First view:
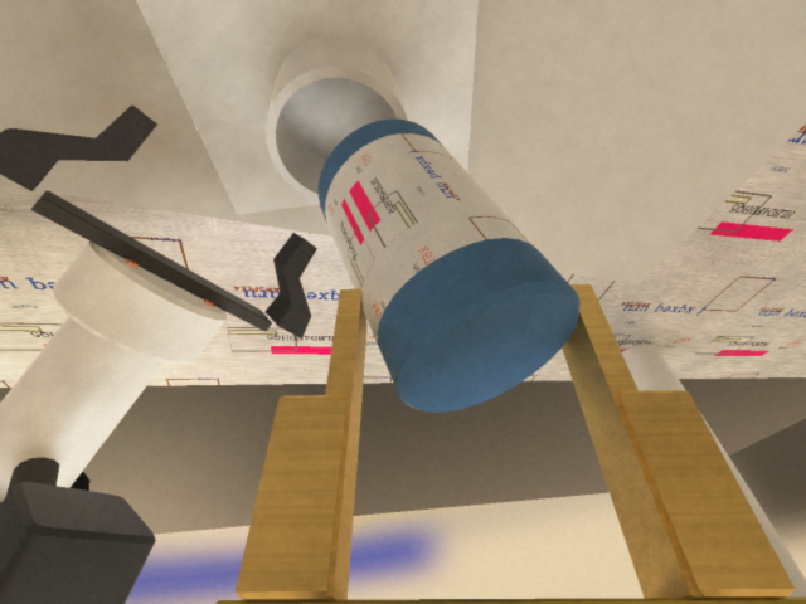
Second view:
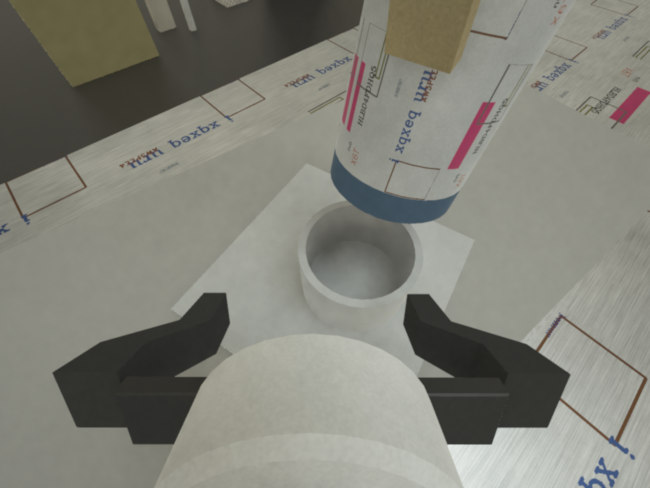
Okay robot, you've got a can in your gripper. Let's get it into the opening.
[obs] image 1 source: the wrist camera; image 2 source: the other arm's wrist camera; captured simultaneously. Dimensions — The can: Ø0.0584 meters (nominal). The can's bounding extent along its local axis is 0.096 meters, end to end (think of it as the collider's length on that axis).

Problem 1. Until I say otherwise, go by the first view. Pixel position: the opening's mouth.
[340, 145]

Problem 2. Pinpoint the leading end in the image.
[383, 184]

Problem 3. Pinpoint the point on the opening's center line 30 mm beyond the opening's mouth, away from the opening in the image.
[342, 178]

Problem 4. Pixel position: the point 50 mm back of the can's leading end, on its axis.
[429, 258]

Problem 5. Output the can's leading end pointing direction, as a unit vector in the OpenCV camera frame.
[-0.36, -0.71, 0.61]

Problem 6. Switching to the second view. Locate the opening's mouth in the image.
[360, 247]

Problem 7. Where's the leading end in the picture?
[389, 184]

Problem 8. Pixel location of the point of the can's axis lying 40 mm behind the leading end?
[422, 98]

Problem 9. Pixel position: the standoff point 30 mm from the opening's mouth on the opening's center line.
[367, 214]

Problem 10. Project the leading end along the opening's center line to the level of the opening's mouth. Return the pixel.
[377, 227]

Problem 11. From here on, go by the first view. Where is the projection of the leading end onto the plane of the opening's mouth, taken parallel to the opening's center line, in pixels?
[376, 144]

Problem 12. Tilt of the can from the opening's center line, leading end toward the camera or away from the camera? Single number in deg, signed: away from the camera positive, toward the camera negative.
-1

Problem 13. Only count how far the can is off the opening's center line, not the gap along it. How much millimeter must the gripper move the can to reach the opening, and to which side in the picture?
17.6 mm to the left

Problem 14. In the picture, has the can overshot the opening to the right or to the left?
It has overshot to the right.

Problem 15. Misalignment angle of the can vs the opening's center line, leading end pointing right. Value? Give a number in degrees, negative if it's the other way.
-14

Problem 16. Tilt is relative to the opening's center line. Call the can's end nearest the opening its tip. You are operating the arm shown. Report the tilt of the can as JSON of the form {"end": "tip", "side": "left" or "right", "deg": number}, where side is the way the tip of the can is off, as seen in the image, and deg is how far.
{"end": "tip", "side": "left", "deg": 14}

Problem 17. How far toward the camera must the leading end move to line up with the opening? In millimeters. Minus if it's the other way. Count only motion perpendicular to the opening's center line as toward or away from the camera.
1.3

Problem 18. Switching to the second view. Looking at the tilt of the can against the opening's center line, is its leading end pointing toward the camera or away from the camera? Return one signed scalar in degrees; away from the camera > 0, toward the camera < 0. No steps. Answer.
-13
